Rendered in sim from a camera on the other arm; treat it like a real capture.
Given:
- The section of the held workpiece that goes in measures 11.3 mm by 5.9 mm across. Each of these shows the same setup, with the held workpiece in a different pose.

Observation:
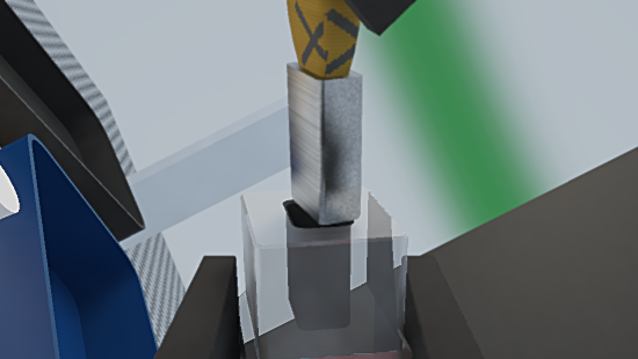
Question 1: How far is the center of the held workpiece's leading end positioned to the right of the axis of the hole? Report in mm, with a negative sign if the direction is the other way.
+1.1

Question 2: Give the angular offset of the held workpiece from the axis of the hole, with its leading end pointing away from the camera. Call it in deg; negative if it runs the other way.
+5

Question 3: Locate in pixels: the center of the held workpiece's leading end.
[325, 208]

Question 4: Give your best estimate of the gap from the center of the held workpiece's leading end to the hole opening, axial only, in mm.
1.3 mm

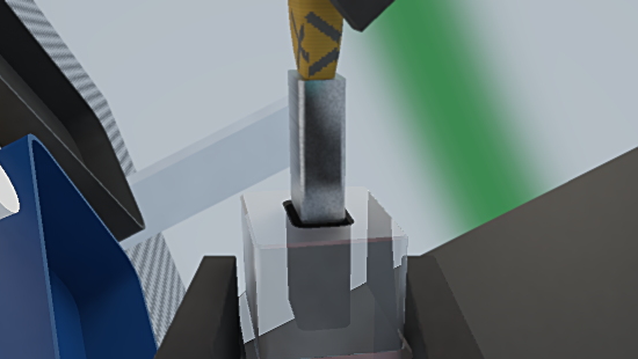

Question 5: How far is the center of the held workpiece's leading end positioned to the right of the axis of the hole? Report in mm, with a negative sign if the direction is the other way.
0.0

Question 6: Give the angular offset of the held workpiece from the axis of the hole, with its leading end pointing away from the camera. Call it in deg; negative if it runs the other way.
0

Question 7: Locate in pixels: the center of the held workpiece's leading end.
[317, 211]

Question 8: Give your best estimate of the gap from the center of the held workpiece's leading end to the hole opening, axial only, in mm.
0.2 mm

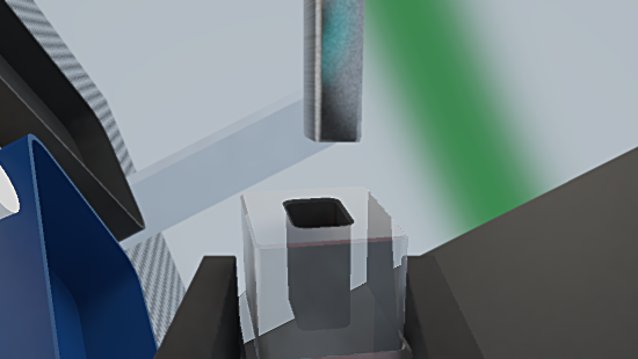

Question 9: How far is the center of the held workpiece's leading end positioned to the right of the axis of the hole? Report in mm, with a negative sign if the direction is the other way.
+1.9

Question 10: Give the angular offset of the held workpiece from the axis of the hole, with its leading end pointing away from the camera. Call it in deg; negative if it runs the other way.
-7

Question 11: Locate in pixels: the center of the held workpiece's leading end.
[331, 139]

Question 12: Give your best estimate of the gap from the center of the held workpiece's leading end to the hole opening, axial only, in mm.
9.9 mm

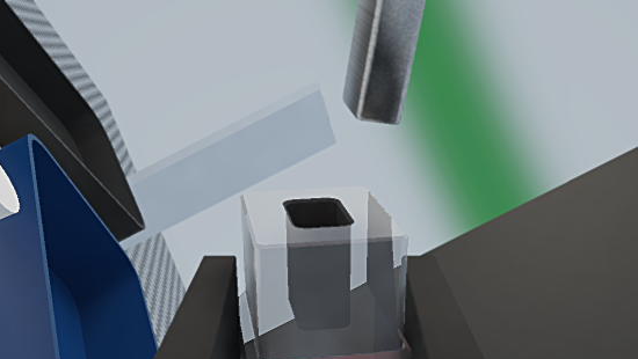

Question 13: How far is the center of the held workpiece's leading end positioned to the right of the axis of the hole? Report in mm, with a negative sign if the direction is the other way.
+7.1

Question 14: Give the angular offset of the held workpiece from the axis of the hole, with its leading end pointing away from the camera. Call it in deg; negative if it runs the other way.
+3

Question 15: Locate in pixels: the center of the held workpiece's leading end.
[369, 112]

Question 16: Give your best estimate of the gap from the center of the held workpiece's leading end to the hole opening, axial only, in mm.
12.7 mm

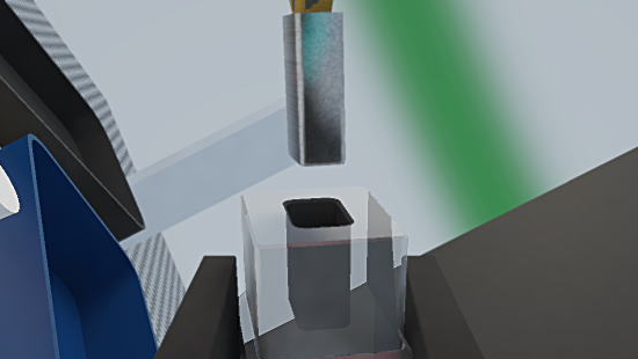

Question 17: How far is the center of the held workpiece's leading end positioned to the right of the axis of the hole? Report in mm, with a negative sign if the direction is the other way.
-0.1

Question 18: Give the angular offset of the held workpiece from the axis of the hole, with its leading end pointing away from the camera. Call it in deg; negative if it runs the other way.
-5

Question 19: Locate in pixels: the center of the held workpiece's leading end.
[315, 159]

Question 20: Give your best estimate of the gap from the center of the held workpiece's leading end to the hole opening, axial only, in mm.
7.1 mm

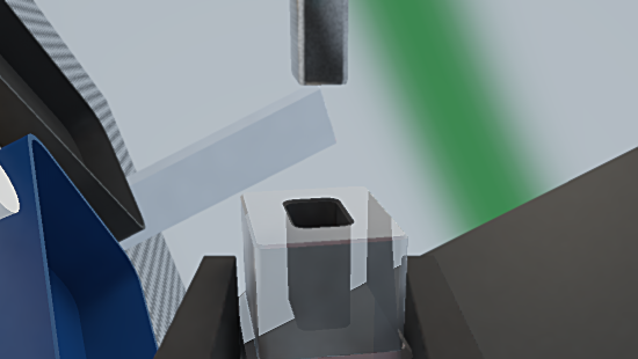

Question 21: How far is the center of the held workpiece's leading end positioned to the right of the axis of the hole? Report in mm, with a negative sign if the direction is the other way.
+0.3

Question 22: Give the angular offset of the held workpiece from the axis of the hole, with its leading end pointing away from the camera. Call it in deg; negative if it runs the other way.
0

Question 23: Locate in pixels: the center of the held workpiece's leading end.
[318, 79]

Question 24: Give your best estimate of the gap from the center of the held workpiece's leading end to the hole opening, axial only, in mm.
17.6 mm
